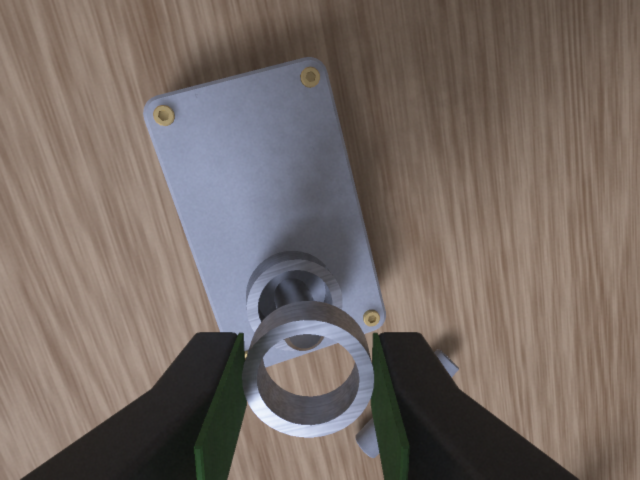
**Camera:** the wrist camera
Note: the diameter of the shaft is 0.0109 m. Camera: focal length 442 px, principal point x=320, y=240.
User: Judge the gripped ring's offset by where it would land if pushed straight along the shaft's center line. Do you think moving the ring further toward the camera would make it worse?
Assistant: No
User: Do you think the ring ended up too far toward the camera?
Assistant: No
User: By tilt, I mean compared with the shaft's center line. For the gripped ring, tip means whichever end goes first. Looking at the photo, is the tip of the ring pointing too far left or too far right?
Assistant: It's pointing too far right.
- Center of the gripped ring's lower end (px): x=309, y=355
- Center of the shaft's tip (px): x=305, y=333
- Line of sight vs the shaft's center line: 26.0°
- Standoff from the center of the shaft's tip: 6.9 mm
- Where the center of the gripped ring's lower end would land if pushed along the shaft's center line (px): x=304, y=342
